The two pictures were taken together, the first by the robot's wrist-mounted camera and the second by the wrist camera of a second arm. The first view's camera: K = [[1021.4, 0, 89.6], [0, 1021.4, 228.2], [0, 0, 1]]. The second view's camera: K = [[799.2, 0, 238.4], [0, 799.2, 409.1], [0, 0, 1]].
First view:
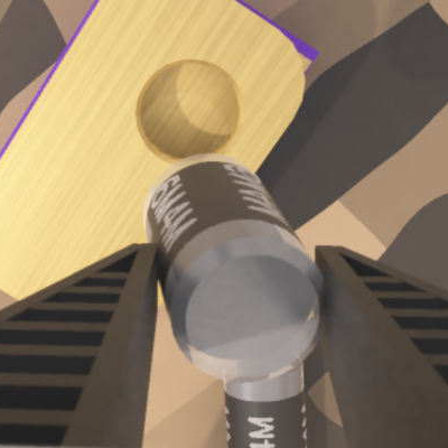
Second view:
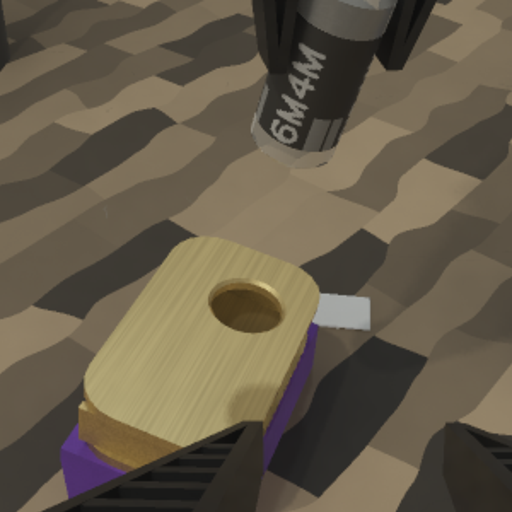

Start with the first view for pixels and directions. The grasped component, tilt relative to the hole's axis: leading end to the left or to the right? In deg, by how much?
Left, 5 degrees
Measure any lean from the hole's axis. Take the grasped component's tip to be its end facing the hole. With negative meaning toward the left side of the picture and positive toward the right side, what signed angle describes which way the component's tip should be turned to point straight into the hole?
+5°
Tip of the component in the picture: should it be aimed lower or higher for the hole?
lower
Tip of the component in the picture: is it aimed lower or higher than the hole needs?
higher
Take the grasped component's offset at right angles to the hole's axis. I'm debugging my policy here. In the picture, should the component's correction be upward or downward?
Upward
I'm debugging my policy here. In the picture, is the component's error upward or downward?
Downward
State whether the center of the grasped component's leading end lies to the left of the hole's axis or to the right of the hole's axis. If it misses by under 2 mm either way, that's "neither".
neither
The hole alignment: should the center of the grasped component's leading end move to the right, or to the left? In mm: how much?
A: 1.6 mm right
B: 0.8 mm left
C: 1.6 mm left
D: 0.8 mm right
D
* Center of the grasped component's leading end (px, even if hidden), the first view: (204,210)
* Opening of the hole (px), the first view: (190,113)
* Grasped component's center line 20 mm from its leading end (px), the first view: (221,248)
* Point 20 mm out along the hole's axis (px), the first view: (194,128)
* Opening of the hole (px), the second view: (247,304)
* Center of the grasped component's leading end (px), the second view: (290,145)
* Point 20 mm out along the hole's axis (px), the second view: (257,260)
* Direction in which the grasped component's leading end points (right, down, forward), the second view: [-0.25, 0.58, 0.78]
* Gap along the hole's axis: 67.1 mm
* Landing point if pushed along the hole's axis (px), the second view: (249,319)
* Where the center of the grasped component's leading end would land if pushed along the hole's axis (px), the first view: (186,141)
